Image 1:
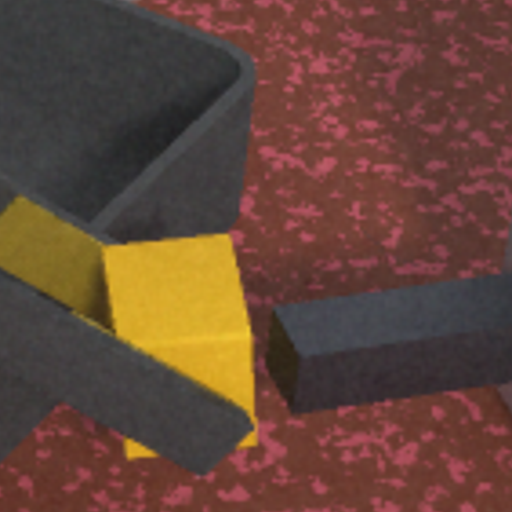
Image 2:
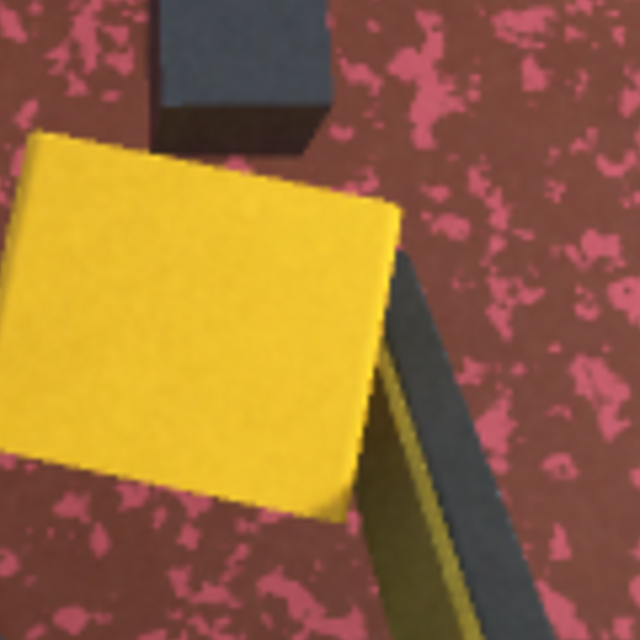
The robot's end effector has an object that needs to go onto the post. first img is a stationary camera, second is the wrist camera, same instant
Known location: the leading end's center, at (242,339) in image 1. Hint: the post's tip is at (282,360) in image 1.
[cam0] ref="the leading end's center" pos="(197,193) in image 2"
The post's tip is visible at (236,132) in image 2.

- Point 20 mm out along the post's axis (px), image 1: (150,380)
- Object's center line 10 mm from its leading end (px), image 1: (173,346)
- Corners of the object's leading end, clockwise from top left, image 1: (229,230), (251,334), (256,449), (234,343)
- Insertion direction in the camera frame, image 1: [0.98, -0.13, 0.14]
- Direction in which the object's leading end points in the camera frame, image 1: [0.99, -0.11, -0.10]
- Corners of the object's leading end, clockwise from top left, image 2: (28,128), (407,205), (328,244), (35,184)
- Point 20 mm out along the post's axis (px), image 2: (247,421)
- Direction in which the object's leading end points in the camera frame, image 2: [0.21, -0.97, 0.11]
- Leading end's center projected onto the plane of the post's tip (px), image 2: (194,121)
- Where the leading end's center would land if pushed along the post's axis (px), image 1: (276,334)
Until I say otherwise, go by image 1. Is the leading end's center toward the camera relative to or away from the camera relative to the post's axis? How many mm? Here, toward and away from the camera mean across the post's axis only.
Away, 1 mm
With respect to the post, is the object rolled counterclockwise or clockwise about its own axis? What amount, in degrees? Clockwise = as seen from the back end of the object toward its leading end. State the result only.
0°
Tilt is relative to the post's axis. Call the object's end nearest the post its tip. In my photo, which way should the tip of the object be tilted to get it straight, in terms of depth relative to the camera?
Away from the camera
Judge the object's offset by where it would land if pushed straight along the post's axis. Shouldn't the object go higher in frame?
No
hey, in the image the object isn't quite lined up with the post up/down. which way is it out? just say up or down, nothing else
up
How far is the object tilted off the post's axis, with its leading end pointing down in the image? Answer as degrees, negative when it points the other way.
3
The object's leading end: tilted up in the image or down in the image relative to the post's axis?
Down
